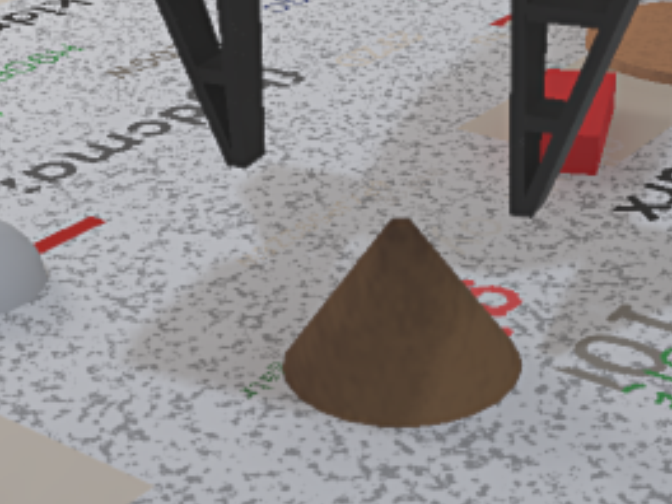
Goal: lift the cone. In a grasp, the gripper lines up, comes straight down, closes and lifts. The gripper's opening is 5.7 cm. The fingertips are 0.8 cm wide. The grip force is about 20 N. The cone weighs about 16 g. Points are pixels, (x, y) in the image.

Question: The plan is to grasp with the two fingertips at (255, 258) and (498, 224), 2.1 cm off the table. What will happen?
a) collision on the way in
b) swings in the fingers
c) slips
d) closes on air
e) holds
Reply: d
